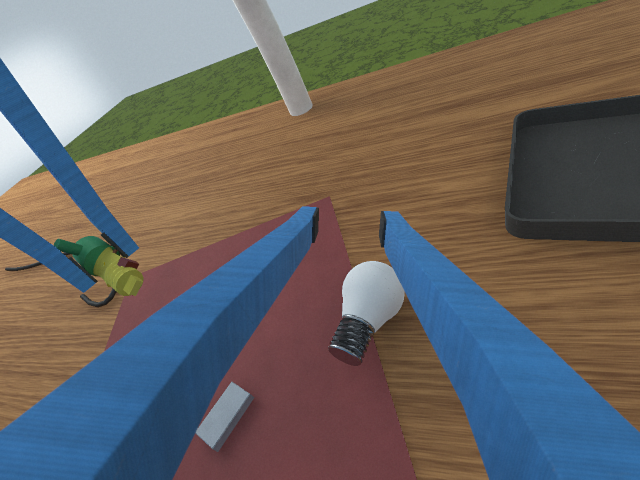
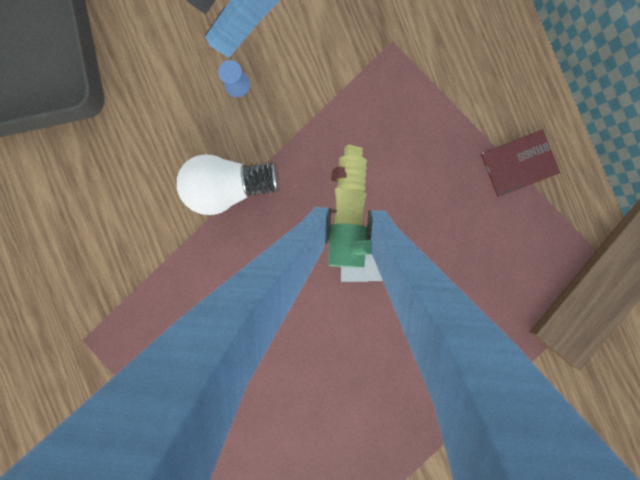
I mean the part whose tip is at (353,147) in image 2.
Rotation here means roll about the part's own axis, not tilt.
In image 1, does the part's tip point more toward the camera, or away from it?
toward
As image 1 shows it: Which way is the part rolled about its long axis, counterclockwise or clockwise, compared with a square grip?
counterclockwise
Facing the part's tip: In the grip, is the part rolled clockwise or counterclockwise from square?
counterclockwise
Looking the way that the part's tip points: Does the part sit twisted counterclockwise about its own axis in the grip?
no
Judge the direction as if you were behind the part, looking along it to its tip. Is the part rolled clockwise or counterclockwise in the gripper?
clockwise
